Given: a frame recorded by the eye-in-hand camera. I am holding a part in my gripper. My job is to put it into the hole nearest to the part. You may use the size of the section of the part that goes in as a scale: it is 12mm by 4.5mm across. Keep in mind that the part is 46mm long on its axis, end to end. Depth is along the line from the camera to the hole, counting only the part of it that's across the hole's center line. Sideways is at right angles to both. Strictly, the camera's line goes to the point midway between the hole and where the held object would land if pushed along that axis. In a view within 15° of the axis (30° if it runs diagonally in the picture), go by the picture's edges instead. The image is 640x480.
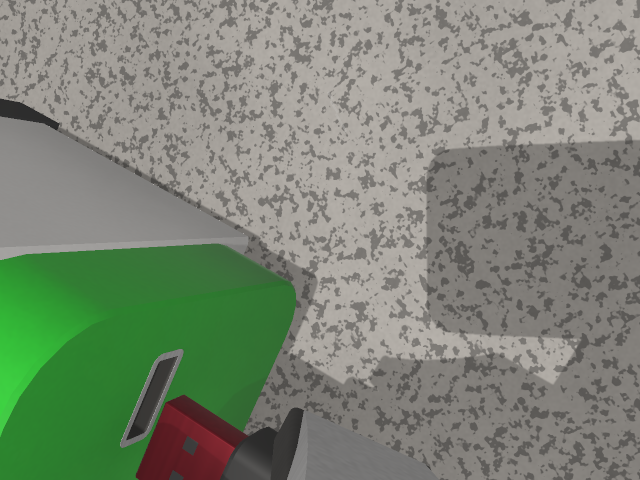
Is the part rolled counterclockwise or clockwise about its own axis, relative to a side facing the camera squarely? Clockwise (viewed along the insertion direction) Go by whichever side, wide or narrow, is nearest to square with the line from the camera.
Counterclockwise
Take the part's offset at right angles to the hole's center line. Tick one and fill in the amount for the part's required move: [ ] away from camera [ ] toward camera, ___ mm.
Toward camera, 2.3 mm
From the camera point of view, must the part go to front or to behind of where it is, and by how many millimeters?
To front, 2.3 mm
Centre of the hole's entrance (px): [152, 397]
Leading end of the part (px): [158, 434]
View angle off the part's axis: 69°
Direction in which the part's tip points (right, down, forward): [-0.84, -0.45, 0.31]
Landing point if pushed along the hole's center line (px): [142, 423]
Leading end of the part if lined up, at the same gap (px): [168, 409]
